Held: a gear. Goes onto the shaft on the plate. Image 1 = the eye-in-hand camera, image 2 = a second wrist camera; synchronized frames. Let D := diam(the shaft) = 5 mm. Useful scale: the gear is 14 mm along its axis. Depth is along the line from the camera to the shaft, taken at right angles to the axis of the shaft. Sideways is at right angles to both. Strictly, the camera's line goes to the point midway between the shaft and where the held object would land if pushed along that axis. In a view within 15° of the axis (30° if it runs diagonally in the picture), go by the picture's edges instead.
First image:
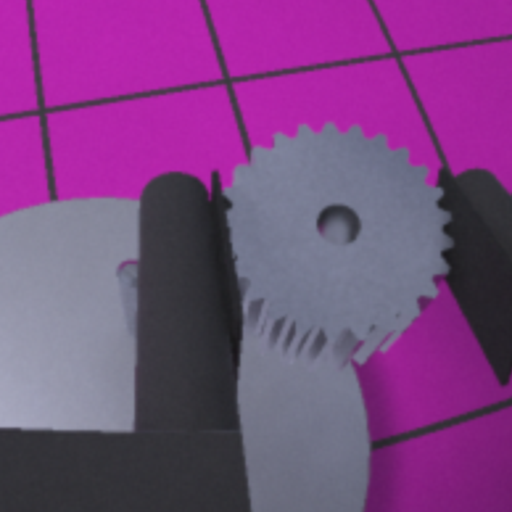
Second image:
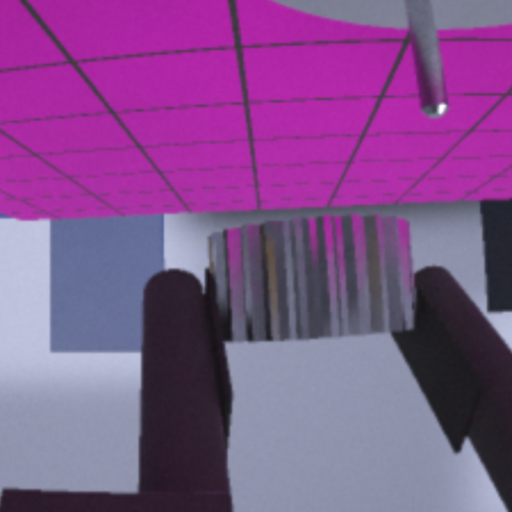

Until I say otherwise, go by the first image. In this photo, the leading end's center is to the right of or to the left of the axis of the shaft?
right

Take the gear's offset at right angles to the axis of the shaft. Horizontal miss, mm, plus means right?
27.4 mm

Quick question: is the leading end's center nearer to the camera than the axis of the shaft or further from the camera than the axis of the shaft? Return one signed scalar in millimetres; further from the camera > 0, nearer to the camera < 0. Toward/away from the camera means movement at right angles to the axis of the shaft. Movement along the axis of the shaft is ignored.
-3.2

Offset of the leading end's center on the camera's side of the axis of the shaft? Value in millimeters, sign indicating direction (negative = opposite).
3.2

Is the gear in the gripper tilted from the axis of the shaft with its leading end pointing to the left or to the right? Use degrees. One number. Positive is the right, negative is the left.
1
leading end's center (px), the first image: [319, 269]
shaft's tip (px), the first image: [131, 271]
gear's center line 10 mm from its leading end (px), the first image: [332, 240]
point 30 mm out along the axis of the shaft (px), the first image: [121, 183]
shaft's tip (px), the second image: [435, 115]
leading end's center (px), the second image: [308, 231]
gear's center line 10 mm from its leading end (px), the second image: [313, 302]
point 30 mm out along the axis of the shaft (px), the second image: [451, 294]
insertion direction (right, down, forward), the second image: [-0.02, -0.99, 0.15]
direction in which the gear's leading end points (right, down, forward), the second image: [-0.04, -0.99, 0.15]
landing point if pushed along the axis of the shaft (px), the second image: [298, 94]
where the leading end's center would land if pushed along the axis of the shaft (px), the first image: [295, 317]

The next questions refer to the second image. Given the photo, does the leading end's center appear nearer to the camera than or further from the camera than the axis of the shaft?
nearer

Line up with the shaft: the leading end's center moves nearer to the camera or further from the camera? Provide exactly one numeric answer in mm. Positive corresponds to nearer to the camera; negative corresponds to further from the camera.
-17.4
